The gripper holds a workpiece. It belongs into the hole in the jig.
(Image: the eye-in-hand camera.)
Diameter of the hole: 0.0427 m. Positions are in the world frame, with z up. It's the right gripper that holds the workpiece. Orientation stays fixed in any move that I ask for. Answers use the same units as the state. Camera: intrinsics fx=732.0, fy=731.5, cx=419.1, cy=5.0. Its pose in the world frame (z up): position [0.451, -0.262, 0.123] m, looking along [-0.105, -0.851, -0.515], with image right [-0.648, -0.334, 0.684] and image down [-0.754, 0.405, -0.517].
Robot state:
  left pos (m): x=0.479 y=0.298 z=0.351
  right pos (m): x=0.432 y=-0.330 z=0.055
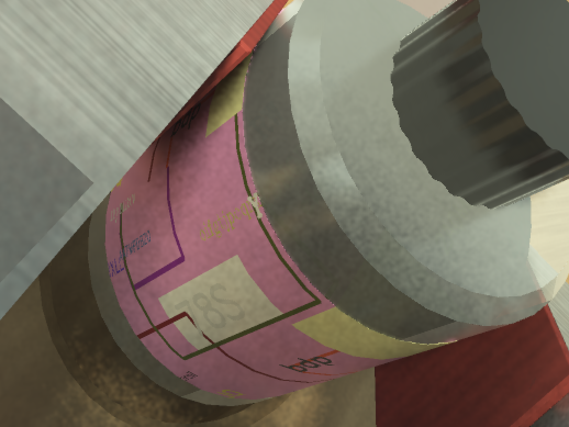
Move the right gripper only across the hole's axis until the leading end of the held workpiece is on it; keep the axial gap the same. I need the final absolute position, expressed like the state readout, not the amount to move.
x=0.432 y=-0.331 z=0.055
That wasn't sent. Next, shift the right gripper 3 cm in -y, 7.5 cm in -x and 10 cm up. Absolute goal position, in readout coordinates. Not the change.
x=0.357 y=-0.360 z=0.155
